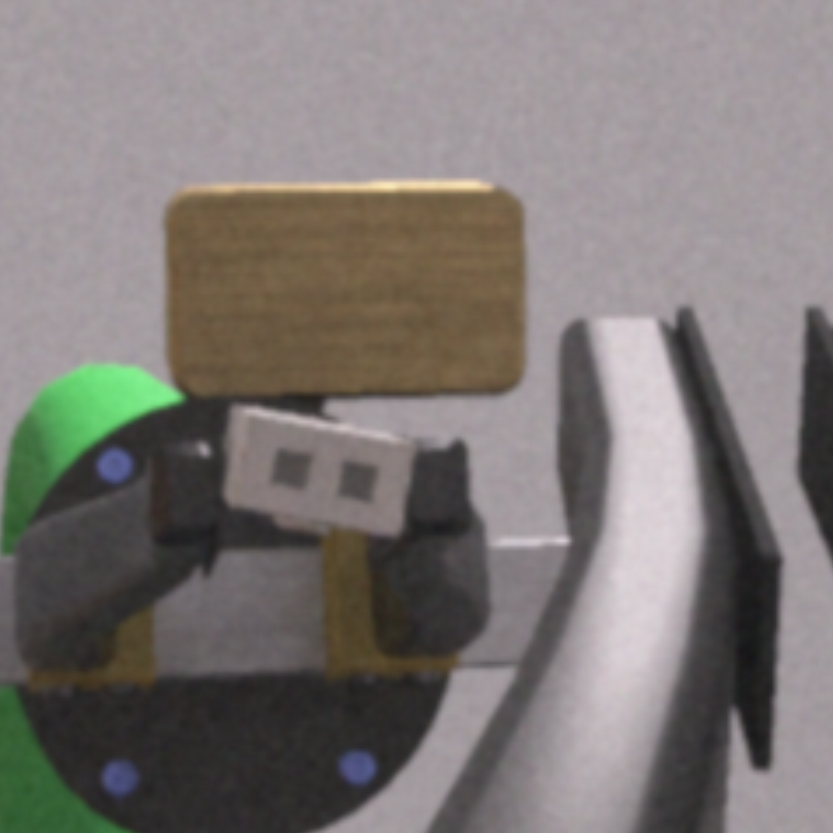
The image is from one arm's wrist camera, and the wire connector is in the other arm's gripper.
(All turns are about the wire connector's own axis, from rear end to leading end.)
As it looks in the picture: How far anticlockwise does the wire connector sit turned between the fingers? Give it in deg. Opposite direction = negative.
-12

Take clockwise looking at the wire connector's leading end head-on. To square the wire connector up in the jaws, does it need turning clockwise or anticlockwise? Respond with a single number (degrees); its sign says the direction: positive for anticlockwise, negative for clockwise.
12
